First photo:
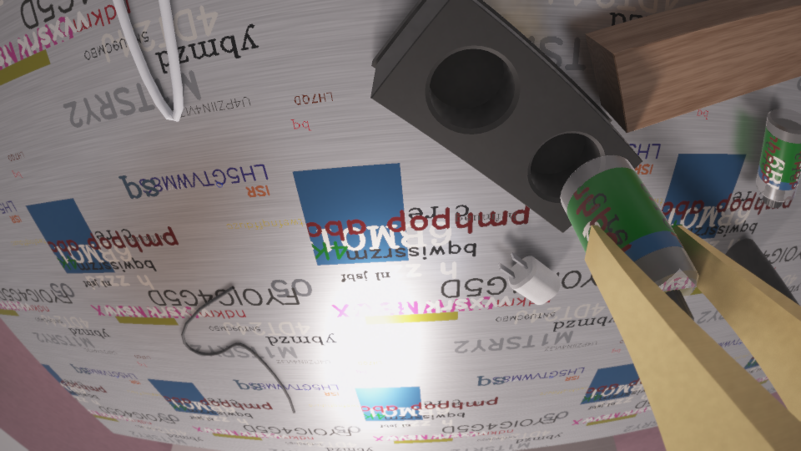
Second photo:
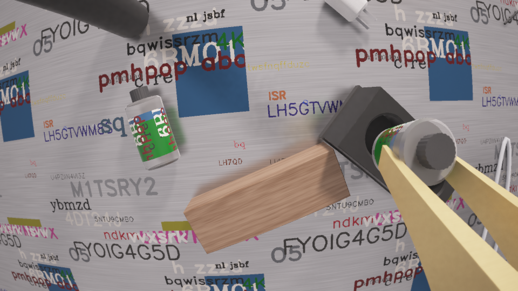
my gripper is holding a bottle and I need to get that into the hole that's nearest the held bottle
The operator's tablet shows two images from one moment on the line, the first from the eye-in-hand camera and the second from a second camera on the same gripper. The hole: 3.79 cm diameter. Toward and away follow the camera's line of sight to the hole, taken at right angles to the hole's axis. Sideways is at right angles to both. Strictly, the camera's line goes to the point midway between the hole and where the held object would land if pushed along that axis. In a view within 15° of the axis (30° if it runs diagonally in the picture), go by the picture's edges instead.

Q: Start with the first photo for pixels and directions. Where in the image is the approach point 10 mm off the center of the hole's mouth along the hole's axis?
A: x=573, y=179
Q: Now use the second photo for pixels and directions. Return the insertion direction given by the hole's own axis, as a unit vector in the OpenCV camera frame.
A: [-0.01, -0.18, 0.98]
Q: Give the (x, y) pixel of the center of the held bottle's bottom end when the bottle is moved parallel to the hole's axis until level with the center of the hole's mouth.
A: x=381, y=147
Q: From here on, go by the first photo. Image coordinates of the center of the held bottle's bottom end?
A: x=595, y=182
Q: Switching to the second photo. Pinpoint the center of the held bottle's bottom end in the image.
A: x=394, y=152
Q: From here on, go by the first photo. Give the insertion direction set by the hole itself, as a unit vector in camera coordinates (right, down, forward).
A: [0.01, -0.63, 0.78]
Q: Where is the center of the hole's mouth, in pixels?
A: x=567, y=168
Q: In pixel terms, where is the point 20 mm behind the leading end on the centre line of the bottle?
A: x=614, y=216
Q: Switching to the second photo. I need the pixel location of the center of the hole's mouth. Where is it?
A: x=386, y=138
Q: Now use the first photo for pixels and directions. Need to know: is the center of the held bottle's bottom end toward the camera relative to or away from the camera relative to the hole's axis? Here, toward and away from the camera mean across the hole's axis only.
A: toward
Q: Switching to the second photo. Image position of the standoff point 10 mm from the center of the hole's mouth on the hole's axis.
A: x=392, y=140
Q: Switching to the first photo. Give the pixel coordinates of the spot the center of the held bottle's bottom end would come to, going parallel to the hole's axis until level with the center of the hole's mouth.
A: x=578, y=156
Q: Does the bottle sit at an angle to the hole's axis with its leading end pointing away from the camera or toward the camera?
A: toward
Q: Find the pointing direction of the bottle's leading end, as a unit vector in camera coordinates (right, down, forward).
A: [-0.16, -0.77, 0.62]
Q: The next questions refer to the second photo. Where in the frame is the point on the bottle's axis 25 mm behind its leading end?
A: x=406, y=152
